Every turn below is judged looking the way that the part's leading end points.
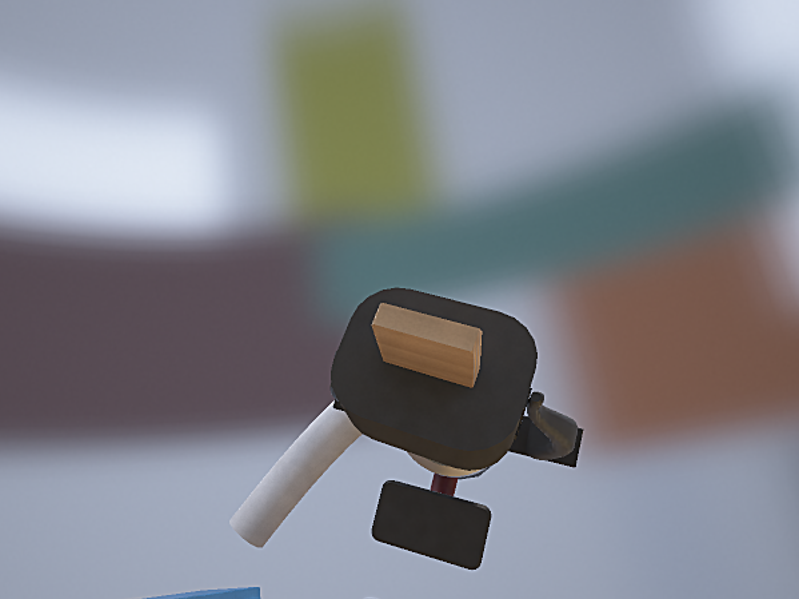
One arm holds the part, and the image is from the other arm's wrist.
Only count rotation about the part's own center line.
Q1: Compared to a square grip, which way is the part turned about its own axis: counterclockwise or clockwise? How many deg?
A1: 5° counterclockwise
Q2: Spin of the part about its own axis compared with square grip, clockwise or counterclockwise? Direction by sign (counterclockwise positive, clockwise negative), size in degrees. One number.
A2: 5
